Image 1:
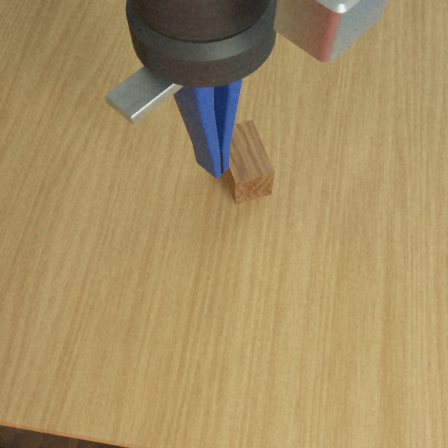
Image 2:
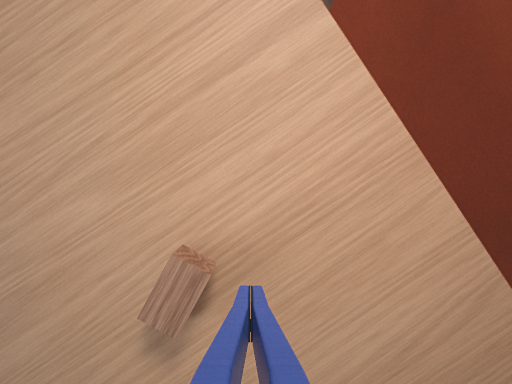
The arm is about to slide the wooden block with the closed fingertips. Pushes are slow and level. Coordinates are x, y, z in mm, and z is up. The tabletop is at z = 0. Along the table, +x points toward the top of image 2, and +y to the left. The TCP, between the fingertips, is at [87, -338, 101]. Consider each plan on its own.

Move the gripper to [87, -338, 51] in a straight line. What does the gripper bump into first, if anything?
Nothing

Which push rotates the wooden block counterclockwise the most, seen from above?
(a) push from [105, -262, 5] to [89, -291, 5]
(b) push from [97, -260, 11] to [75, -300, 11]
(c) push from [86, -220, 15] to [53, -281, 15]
(c)

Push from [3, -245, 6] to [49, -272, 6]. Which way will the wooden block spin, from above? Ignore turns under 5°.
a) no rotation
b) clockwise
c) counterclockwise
a
